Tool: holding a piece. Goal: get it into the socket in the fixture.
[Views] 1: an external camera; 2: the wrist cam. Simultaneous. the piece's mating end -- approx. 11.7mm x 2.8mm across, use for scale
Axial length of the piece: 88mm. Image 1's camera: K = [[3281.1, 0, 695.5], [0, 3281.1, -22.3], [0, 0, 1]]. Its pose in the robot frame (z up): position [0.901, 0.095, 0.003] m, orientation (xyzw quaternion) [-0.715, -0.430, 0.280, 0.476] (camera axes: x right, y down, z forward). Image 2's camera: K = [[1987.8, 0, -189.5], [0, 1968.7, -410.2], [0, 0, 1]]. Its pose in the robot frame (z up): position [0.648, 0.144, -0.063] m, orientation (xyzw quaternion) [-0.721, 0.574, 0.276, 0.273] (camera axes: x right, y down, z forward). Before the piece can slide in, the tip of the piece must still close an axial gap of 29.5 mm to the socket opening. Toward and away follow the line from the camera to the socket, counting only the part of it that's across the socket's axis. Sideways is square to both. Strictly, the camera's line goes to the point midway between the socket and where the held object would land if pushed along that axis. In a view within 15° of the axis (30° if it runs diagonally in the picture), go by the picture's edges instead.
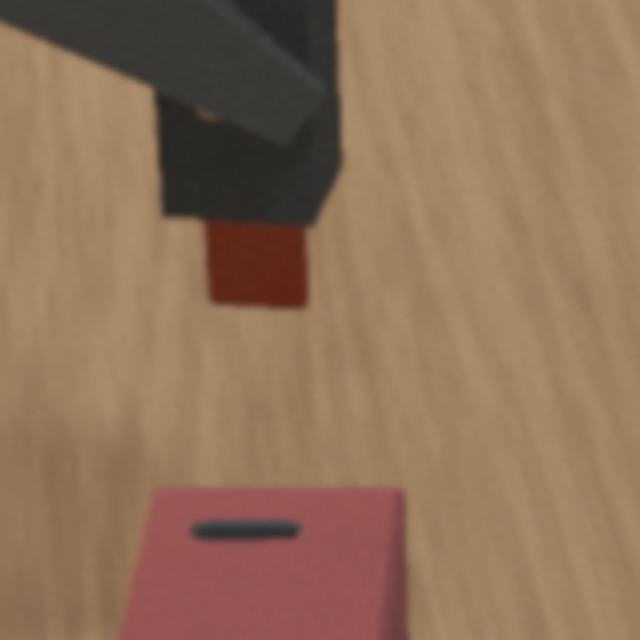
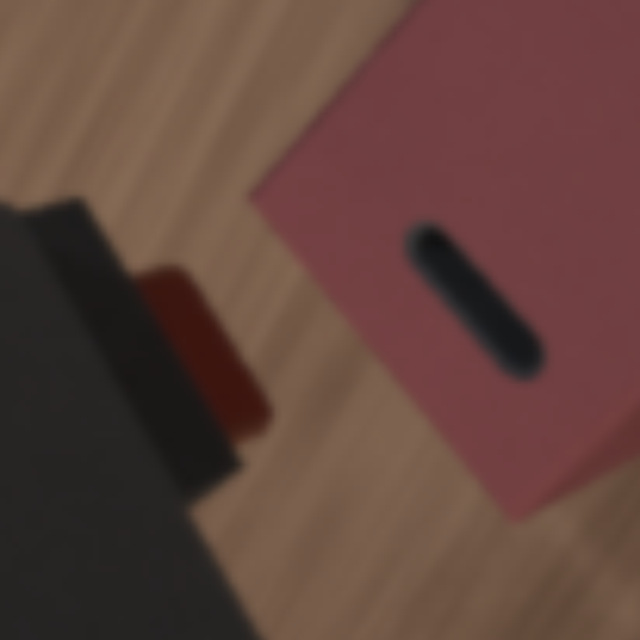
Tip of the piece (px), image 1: (259, 302)
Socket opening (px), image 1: (246, 530)
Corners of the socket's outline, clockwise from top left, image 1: (196, 523), (298, 522), (296, 537), (193, 537)
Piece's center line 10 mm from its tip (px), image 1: (255, 222)
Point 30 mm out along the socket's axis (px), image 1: (234, 299)
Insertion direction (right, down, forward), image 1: [-0.01, 0.92, 0.39]
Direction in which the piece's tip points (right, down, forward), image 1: [-0.01, 0.92, 0.39]
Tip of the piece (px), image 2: (216, 346)
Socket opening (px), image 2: (473, 299)
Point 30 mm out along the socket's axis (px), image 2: (241, 383)
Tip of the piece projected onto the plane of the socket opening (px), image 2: (445, 270)
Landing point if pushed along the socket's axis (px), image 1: (270, 529)
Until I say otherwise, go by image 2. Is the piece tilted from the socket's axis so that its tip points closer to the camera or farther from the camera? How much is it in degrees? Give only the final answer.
0°
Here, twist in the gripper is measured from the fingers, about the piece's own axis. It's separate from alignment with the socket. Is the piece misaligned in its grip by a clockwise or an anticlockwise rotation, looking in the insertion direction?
Clockwise
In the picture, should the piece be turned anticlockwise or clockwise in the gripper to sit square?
anticlockwise
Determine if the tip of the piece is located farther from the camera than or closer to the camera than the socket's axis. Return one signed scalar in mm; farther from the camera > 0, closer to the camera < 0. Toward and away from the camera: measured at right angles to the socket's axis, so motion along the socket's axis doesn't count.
1.2
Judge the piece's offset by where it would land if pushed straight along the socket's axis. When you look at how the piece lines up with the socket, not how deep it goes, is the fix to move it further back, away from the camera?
No
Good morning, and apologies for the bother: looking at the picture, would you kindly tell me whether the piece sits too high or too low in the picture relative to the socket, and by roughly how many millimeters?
Too high, by 2.5 mm
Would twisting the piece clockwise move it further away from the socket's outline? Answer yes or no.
Yes
